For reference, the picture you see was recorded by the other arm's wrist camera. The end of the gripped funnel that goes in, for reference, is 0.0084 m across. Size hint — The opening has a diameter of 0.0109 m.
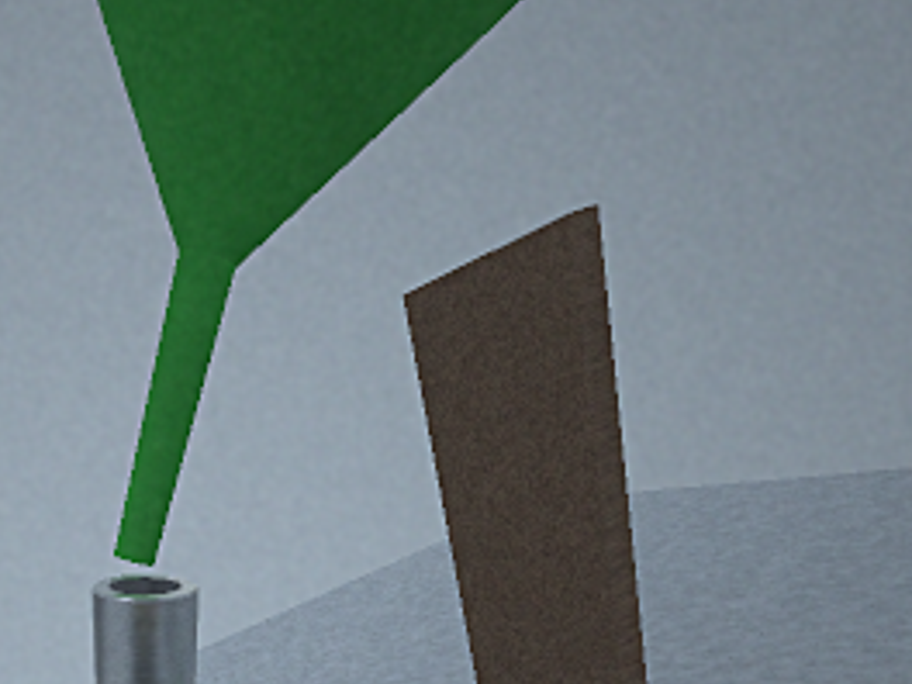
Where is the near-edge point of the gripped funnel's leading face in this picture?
(134, 563)
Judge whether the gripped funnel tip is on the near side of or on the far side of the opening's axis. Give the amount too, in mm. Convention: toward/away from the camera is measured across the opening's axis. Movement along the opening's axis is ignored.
Far side, 12 mm
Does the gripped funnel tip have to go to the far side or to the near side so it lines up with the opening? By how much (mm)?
Near side, 12 mm
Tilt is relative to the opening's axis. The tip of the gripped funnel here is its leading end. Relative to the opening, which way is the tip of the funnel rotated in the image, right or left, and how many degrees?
Left, 14 degrees
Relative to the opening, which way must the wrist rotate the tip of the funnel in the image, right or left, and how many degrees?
Right, 14 degrees
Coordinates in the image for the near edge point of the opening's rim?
(145, 595)
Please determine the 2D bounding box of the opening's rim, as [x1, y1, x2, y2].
[108, 577, 181, 594]
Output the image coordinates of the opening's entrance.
(145, 585)
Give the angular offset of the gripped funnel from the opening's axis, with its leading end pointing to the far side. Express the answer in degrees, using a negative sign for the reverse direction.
-4
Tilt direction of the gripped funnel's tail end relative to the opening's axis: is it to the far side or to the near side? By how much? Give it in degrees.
Far side, 4°
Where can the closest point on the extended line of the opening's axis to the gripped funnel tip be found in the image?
(145, 576)
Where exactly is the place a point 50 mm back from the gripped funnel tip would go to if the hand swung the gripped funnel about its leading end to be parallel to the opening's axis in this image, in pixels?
(131, 175)
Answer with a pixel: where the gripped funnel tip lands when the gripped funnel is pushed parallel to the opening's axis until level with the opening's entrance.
(134, 568)
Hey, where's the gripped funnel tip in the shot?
(133, 560)
